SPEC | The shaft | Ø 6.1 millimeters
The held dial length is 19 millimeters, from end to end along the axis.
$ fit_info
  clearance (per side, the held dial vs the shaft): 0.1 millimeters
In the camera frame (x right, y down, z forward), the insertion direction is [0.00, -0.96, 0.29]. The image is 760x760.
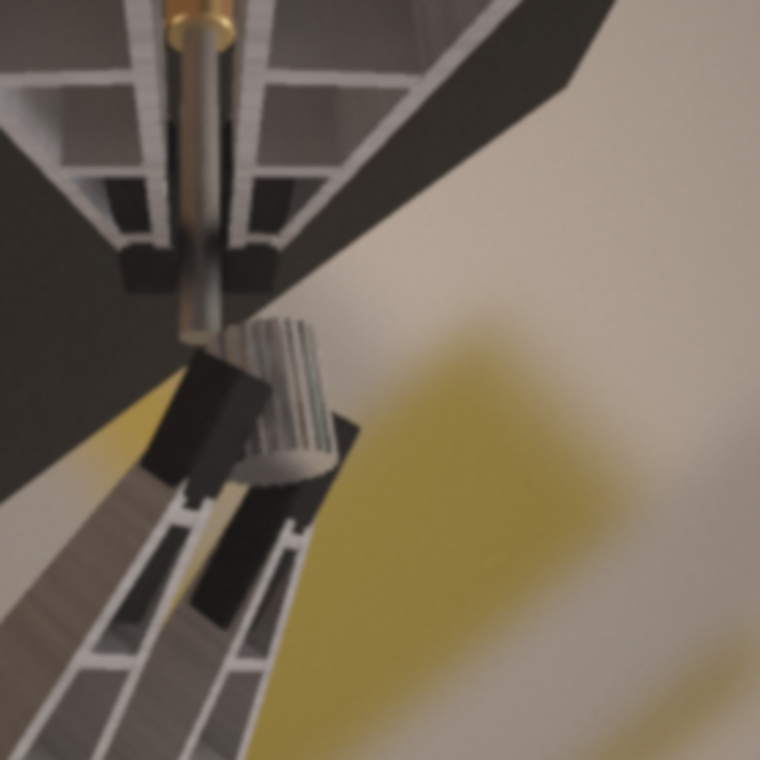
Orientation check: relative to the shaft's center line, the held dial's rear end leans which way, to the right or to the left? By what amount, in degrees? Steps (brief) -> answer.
Leading end at (262, 342)
10 mm back along its center line: (271, 405)
If it were straight, that would be at (263, 407)
The difference has a component of 7.2 px to the right
At about 6.98 px/mm, that's 7.2 / 6.98 = 1.0 mm
Its rear end leans asin(1.0 / 10) = 6° that way, so its leading end points to the left
Answer: right, 6°

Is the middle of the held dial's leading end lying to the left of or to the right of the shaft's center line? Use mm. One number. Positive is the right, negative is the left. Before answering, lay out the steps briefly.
Leading end at (262, 342), shaft at (199, 337)
Gap along the axis ≈ 1.2 mm
Pushed straight on, it lands at (262, 335)
Its miss has a component of 62.7 px to the right
Scale that way ≈ 6.78 px/mm
Offset = 62.7 / 6.78 = 9.2 mm
Answer: 9.2

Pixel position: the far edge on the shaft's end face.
(200, 344)

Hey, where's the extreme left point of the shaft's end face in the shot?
(178, 337)

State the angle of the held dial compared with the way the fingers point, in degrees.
42°

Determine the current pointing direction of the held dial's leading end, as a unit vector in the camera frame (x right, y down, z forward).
[-0.10, -0.93, 0.37]

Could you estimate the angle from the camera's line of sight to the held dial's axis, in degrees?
66°

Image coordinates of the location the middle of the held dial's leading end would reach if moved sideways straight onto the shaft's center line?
(199, 344)

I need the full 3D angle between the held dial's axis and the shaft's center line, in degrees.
7°
